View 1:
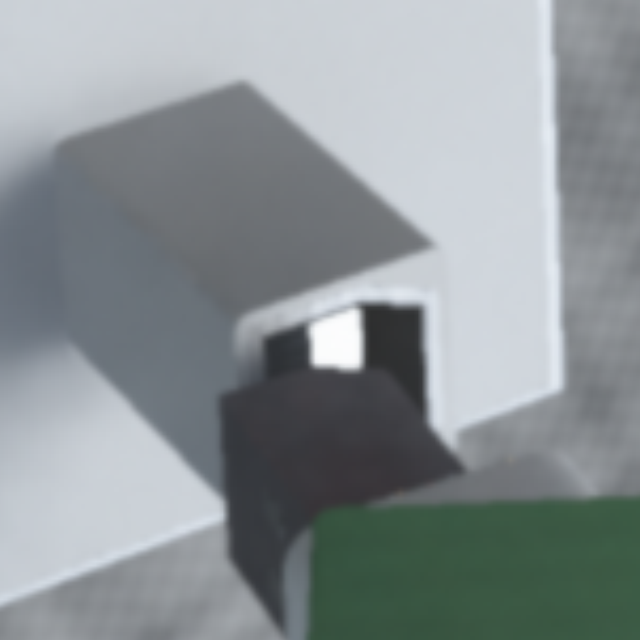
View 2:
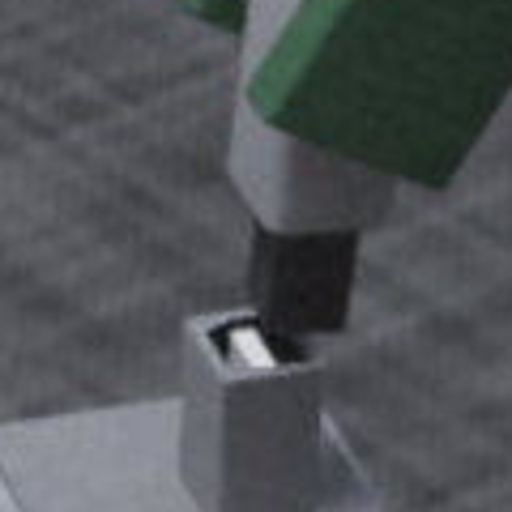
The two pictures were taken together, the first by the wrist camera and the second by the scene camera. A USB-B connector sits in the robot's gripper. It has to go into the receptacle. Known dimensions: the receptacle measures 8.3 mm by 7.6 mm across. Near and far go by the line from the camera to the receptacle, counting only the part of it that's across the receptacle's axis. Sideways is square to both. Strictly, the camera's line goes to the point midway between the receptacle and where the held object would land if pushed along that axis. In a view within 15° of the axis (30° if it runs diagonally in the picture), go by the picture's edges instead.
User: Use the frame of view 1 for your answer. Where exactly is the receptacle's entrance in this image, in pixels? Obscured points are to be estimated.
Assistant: (348, 390)

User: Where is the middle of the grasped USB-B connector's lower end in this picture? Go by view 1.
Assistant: (303, 448)

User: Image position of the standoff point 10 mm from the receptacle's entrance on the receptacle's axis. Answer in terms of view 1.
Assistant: (471, 508)

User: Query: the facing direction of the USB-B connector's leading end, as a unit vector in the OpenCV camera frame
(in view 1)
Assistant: [-0.47, -0.36, 0.81]

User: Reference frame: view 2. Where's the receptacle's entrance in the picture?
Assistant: (253, 342)

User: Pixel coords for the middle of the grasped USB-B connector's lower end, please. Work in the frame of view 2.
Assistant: (292, 312)

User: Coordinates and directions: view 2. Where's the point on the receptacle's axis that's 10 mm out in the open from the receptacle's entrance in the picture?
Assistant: (257, 250)

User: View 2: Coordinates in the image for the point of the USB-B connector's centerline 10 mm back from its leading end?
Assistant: (305, 218)

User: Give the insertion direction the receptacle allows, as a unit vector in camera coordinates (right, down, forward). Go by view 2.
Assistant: [0.04, 0.89, 0.46]

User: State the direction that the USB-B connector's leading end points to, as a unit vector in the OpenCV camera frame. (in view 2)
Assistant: [-0.05, 0.90, 0.42]

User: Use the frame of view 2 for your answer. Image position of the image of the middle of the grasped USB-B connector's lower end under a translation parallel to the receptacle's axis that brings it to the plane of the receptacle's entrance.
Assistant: (291, 337)

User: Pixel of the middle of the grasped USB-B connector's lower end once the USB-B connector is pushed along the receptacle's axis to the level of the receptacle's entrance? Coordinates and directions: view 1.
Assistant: (272, 417)

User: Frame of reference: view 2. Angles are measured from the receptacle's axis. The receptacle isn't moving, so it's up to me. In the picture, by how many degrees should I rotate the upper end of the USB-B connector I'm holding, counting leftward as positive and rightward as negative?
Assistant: 4.4°

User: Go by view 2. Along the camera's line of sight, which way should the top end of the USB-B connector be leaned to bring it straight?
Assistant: Toward the camera

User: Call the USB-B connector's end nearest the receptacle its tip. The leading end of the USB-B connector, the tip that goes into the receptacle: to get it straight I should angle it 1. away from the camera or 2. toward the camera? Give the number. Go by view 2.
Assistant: 1

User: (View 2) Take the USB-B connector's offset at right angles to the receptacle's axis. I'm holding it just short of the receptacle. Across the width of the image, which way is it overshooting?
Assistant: To the right.

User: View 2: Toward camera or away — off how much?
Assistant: 1.2 mm away from the camera.
